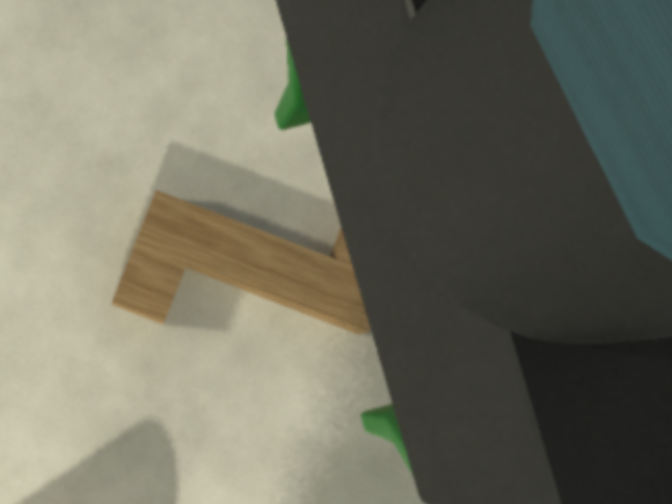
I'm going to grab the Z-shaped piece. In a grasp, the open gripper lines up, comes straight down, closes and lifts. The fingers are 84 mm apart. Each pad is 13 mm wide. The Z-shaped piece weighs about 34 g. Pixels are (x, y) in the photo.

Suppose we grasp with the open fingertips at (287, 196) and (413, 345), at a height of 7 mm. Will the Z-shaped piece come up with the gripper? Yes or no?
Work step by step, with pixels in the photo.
Way in: clear.
The fingers overlap it by 8 mm from their tips.
Width at the pads: 32 mm
Once gripped, the pads press on it about 20° from head-on.
Weight: about 34 g
Center of mass: (258, 263), 41 mm horizontally from the middle of where it's gripped
The pads can hold that.
Answer: Yes
